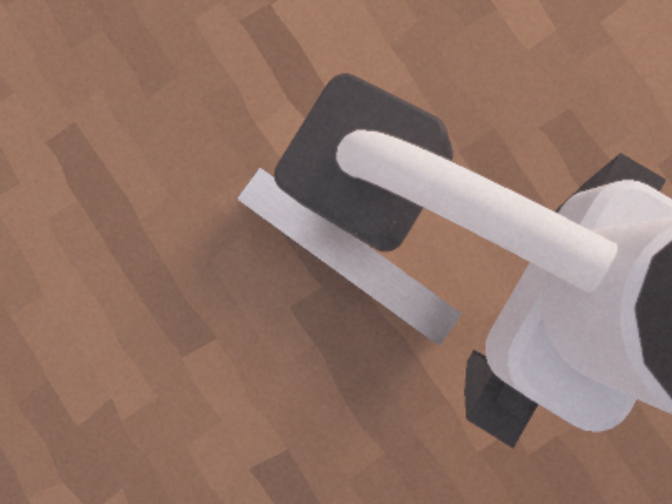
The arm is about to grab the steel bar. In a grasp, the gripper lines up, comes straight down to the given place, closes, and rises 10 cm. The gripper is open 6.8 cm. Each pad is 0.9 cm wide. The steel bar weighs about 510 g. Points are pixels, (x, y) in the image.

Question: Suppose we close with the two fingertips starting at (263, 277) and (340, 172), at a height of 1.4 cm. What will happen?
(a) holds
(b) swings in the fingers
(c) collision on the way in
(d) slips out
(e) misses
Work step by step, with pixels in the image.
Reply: Way in: clear.
The fingers overlap it by 1.3 cm from their tips.
Width at the pads: 1.9 cm
Once gripped, the pads press on it head-on.
Weight: about 510 g
Center of mass: (348, 256), 2.9 cm horizontally from the middle of where it's gripped
The pads can hold that.
Answer: a
